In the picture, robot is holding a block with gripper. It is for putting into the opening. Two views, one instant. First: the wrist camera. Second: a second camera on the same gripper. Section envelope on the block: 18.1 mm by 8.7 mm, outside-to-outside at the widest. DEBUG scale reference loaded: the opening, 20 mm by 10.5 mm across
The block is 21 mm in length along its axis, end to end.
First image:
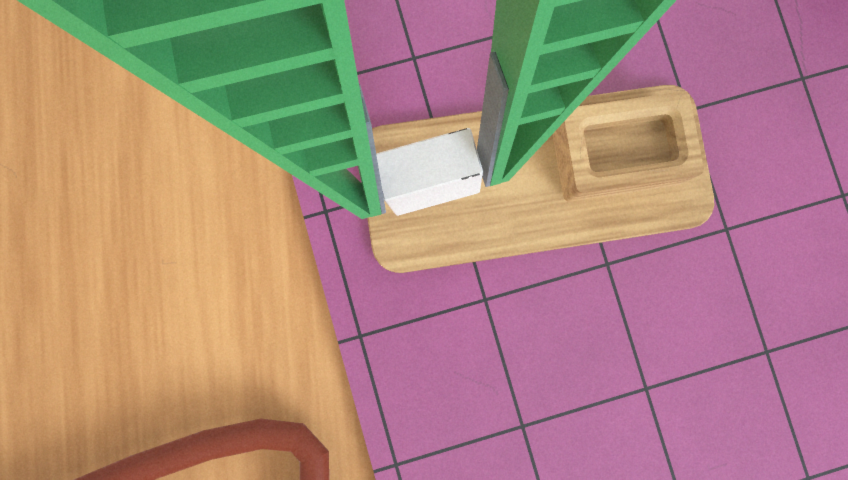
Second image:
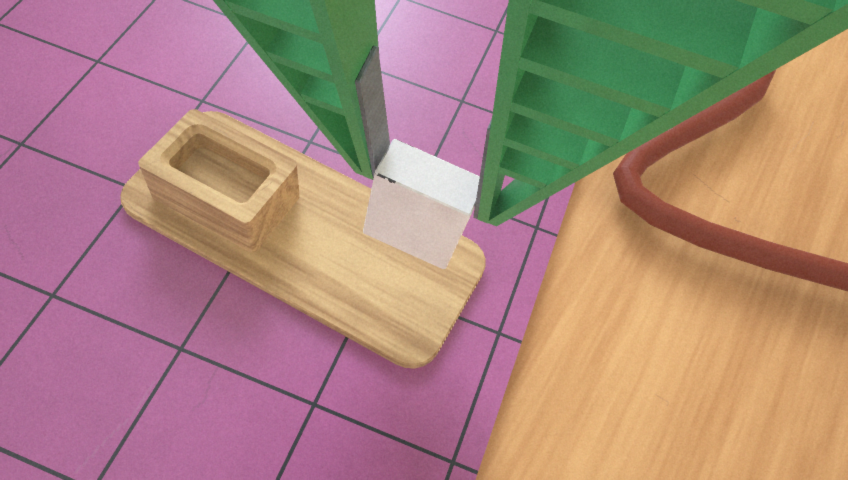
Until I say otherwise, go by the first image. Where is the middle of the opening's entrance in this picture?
(633, 141)
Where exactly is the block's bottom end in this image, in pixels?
(432, 184)
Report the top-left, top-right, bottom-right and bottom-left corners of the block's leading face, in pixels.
(384, 176), (469, 152), (480, 192), (395, 216)
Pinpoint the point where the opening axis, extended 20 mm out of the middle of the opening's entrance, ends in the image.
(668, 115)
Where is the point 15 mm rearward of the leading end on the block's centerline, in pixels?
(429, 170)
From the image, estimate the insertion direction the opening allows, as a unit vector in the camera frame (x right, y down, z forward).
[-0.04, 0.10, 0.99]
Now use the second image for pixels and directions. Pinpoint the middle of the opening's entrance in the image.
(218, 163)
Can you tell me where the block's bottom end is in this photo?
(411, 235)
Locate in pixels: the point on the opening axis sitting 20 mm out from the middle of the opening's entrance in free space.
(202, 99)
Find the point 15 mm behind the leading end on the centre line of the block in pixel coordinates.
(424, 195)
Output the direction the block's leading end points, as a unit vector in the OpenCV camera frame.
[-0.19, 0.47, 0.86]
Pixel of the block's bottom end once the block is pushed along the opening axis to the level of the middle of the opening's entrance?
(409, 246)
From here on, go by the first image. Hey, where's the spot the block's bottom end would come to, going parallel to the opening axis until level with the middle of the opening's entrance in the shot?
(431, 188)
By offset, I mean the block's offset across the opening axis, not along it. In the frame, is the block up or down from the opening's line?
It's down from the line in the frame.
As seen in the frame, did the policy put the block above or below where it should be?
Below
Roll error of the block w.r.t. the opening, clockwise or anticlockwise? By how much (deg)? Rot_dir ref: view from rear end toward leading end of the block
anticlockwise, 6°
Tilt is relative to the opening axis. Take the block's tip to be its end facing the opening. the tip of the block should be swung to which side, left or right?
left
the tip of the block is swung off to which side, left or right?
right
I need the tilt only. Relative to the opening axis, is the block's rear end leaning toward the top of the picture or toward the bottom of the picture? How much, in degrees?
down, 1°
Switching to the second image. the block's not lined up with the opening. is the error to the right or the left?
to the right
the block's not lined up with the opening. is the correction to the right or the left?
to the left
